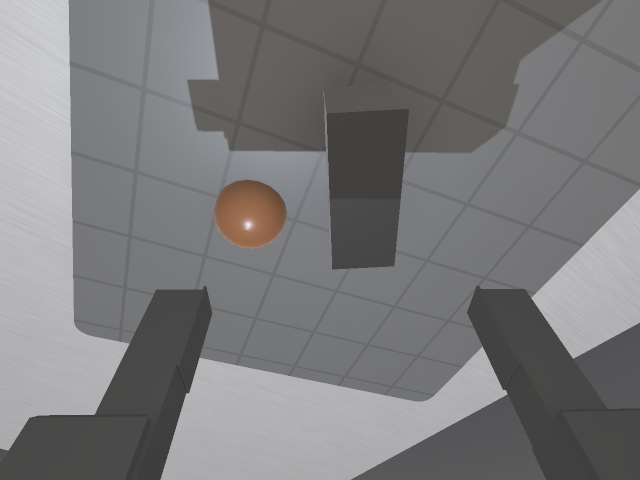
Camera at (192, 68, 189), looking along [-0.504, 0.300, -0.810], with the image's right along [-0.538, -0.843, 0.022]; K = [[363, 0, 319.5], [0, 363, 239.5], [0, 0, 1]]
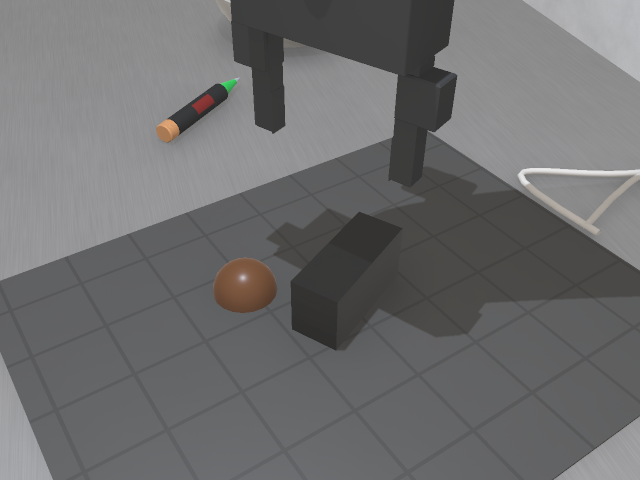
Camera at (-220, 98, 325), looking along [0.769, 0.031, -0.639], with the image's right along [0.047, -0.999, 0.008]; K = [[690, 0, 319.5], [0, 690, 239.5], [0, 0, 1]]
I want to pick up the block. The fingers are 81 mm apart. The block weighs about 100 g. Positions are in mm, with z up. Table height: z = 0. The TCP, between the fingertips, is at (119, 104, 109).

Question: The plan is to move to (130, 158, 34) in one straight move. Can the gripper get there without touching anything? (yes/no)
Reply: no

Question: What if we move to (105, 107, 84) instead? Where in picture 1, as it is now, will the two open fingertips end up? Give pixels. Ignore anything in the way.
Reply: (243, 277) and (452, 277)

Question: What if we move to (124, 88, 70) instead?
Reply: (255, 199) and (470, 200)
